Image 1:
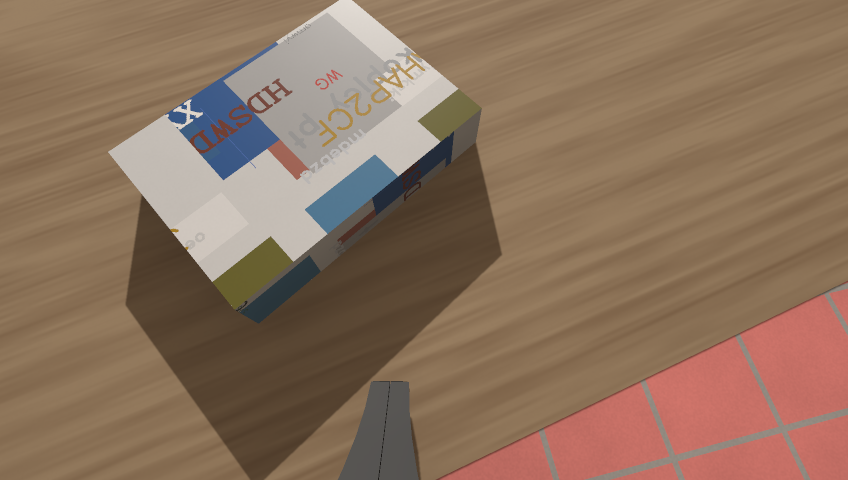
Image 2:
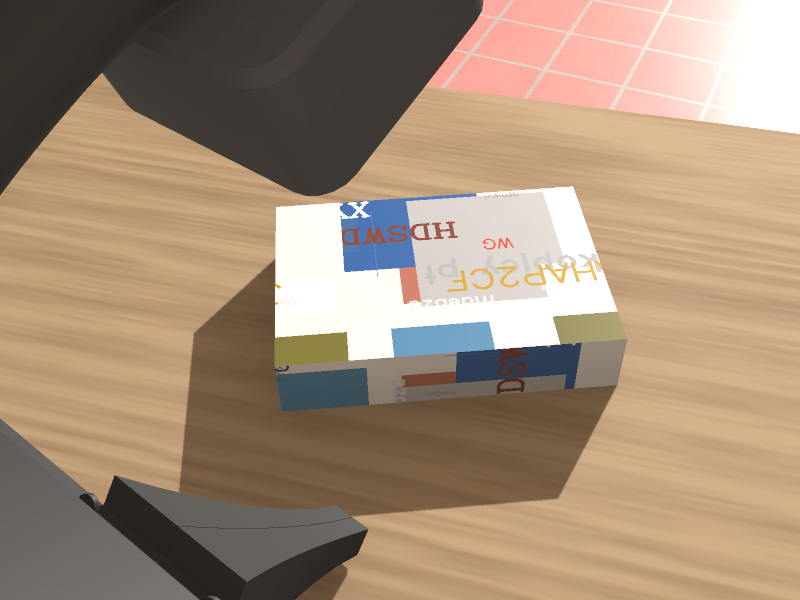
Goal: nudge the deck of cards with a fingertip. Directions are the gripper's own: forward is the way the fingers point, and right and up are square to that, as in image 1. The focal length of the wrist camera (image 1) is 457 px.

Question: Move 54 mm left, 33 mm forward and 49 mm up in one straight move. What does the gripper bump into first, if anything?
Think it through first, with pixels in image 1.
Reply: Path of the gripper's tip: (390, 388) to (212, 183)
Height above the table: 4 mm to 22 mm
After 40 mm, a finger hits the deck of cards at (279, 276).
Answer: The deck of cards
